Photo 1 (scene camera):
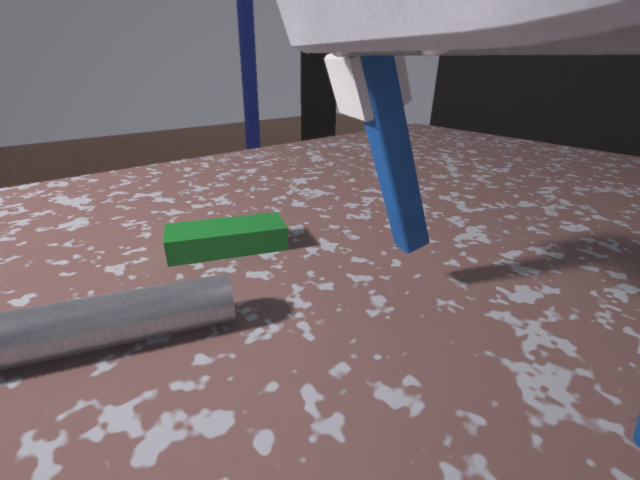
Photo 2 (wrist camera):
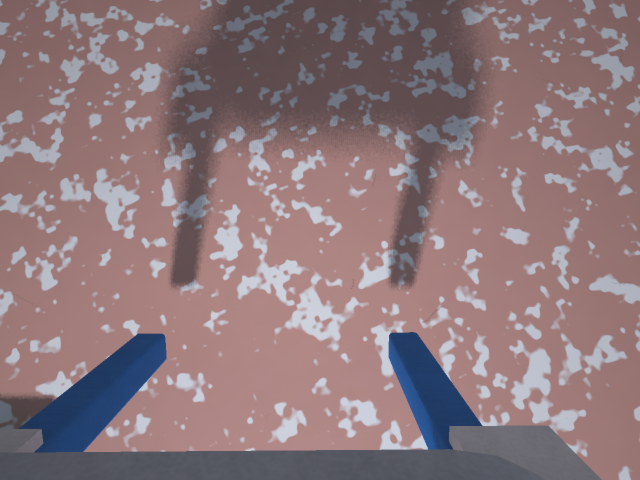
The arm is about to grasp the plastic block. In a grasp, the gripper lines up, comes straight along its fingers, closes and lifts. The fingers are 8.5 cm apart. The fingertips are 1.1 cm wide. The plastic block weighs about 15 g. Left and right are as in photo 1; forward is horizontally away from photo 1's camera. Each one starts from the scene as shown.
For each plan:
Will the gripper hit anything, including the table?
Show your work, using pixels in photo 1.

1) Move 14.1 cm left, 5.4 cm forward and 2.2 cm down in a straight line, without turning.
Path of the gripper's tip: (498, 310) to (132, 274)
Height above the table: 2.1 cm to -0.1 cm
After 6.9 cm, a finger hits the plastic block at (269, 229).
Answer: Yes.

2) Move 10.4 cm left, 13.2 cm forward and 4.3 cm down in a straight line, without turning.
Path of the gripper's tip: (498, 310) to (245, 241)
Height above the table: 2.1 cm to -2.2 cm
After 7.8 cm, a finger hits the table at (299, 233).
Answer: Yes.
